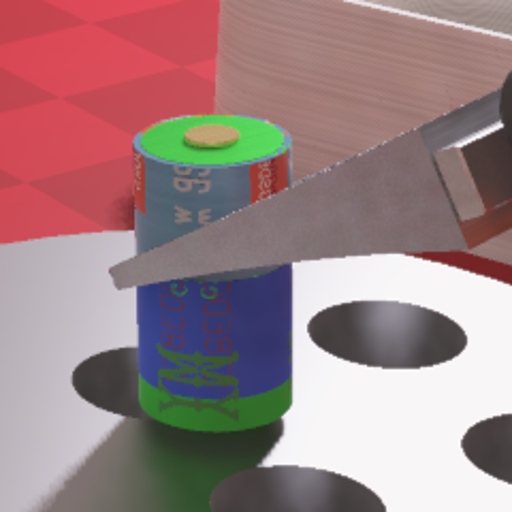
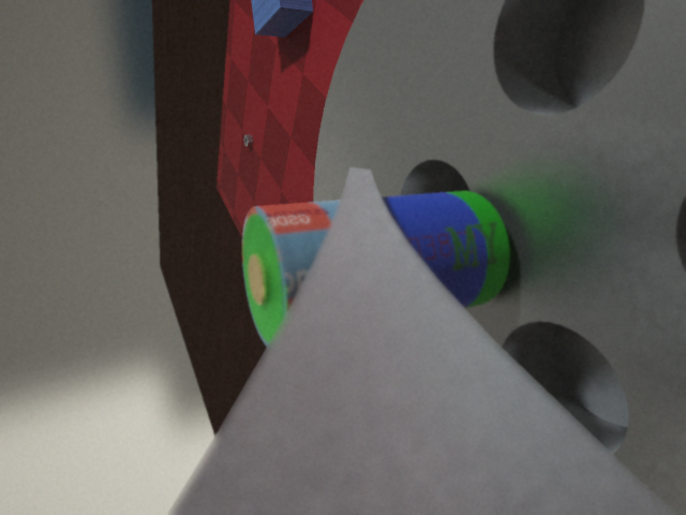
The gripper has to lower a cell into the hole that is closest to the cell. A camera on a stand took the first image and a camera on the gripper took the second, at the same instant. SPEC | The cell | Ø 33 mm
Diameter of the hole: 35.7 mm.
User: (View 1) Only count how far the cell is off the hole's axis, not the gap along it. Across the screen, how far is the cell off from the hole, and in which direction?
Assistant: 14 mm to the right
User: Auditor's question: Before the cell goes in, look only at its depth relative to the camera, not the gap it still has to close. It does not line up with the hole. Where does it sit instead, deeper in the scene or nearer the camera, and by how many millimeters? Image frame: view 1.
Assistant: Nearer the camera, 12 mm
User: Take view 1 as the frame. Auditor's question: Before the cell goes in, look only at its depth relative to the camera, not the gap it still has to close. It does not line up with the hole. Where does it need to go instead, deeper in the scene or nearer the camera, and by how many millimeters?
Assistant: Deeper in the scene, 12 mm
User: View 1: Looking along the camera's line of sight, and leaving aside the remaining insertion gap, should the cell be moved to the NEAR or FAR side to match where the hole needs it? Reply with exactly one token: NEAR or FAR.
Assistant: FAR
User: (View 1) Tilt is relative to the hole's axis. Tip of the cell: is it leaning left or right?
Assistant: Right.
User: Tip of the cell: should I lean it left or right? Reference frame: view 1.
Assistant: Left.
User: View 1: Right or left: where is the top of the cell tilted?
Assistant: left
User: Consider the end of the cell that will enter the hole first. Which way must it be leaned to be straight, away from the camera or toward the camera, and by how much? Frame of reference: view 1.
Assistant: Away from the camera, 2°
